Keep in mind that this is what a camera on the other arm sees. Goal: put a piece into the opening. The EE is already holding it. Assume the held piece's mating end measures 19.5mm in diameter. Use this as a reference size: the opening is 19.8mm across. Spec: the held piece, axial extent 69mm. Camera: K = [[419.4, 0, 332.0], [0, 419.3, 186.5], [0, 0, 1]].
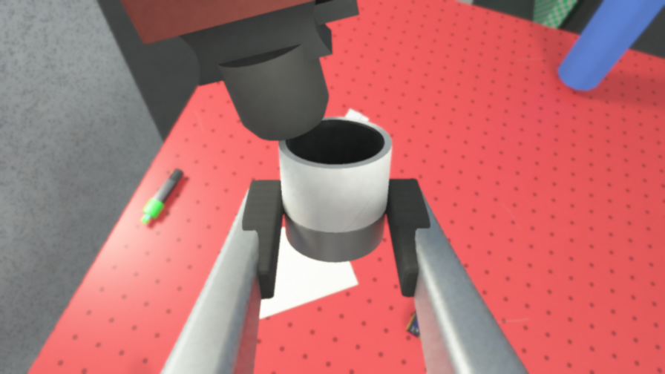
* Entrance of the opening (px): (335, 139)
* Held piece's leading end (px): (289, 118)
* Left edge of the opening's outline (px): (287, 140)
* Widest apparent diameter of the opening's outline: 95 px
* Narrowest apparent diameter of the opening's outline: 43 px
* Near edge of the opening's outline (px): (338, 163)
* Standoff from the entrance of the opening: 2.2 mm
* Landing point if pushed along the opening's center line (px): (289, 128)
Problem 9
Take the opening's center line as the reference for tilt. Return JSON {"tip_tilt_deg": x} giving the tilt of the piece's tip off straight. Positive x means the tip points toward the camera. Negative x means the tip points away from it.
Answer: {"tip_tilt_deg": -6.4}
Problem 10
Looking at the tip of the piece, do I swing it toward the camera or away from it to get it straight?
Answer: Toward
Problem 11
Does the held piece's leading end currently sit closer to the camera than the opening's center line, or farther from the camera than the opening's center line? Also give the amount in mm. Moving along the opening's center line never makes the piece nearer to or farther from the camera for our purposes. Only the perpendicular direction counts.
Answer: 6.1 mm farther
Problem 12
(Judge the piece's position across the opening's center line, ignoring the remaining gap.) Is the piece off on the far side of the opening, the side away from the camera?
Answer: Yes
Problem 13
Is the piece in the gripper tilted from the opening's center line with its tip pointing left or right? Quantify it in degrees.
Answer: 14.0° right
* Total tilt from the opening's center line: 15.3°
